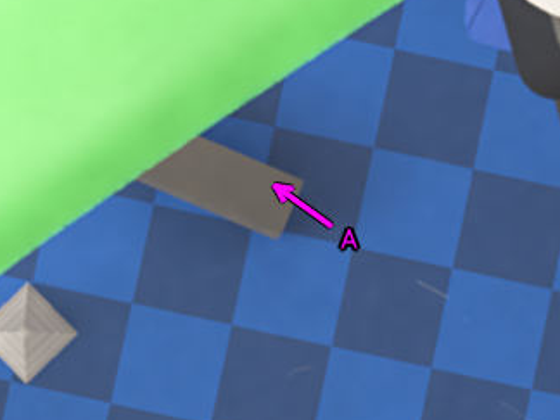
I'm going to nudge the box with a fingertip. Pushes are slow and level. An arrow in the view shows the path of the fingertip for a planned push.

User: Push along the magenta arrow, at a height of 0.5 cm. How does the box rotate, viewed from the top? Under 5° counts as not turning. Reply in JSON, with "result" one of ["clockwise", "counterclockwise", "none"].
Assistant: {"result": "counterclockwise"}
